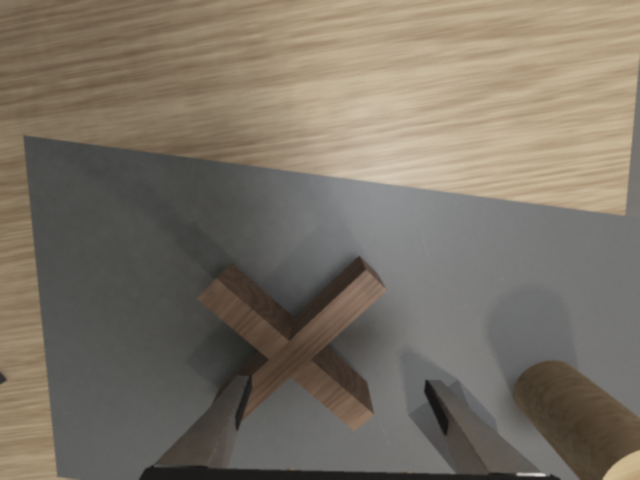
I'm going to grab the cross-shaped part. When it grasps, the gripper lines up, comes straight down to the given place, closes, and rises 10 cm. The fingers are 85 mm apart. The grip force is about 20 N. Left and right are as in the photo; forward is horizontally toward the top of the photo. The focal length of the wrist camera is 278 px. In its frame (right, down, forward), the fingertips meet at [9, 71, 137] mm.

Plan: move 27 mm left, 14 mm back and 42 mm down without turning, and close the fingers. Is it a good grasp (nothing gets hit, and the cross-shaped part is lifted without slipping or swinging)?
Yes.

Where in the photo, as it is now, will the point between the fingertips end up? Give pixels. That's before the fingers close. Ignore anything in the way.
[292, 355]
